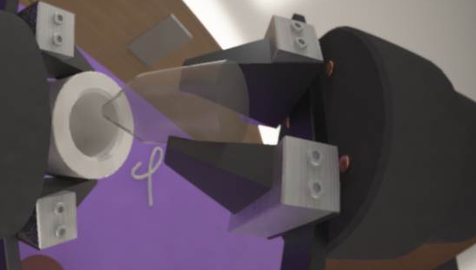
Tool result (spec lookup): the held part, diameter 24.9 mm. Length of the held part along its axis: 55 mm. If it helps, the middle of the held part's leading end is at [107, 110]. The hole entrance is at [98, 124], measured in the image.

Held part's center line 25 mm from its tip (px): [155, 107]
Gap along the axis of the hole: 2.7 mm
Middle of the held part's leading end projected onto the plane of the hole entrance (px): [102, 111]

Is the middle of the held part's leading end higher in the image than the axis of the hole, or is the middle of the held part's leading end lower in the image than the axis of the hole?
Higher

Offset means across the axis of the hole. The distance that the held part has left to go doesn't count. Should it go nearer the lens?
Yes

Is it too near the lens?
No

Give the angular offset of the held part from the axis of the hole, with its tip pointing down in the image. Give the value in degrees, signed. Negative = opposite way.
-3

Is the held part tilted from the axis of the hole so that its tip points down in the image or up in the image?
Up

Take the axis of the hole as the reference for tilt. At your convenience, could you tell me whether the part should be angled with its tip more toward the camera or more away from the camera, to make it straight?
Toward
